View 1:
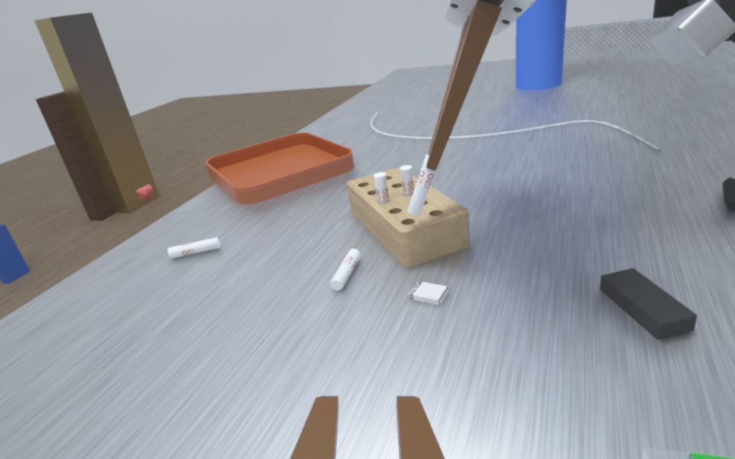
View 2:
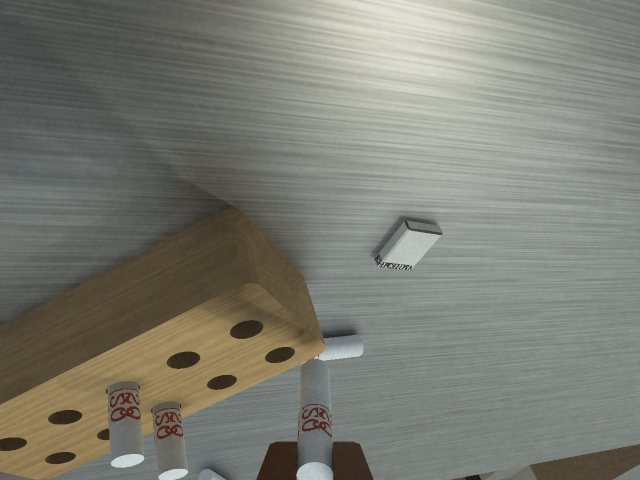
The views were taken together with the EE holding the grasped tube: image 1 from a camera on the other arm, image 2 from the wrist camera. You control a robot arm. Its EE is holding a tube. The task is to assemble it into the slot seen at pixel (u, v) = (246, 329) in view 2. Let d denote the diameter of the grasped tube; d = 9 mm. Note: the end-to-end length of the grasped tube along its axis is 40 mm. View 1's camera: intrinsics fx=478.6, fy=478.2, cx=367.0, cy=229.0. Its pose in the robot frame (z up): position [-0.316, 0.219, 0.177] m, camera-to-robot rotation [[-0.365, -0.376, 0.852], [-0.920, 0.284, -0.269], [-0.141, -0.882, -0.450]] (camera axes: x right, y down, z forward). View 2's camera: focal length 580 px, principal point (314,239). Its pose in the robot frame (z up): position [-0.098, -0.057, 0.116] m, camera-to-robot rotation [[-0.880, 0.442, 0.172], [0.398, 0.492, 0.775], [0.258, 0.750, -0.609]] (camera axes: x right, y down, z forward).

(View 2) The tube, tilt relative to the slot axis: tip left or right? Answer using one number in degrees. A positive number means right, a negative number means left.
12

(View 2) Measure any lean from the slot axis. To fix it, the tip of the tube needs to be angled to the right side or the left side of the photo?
It needs to be angled to the left side.
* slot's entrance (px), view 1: (435,213)

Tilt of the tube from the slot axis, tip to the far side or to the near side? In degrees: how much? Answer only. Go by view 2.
far side, 26 degrees

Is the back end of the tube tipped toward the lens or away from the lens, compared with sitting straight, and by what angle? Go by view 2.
Toward the lens, 26°
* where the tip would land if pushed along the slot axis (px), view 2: (307,342)
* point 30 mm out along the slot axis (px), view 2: (268,427)
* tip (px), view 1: (413,214)

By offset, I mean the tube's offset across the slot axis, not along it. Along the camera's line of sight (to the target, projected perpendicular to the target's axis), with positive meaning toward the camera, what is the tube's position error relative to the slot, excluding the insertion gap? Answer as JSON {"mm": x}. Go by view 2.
{"mm": -17.0}
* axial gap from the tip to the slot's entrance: 9.7 mm
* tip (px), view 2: (314,369)
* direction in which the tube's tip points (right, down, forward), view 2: [0.00, -0.45, 0.89]
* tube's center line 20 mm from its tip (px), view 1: (422,185)
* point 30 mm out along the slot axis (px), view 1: (432,173)
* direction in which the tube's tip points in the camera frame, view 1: [-0.29, 0.93, 0.23]
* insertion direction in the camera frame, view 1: [0.14, 0.88, 0.45]
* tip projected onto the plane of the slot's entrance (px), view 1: (414,226)

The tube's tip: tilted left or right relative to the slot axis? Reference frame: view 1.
left
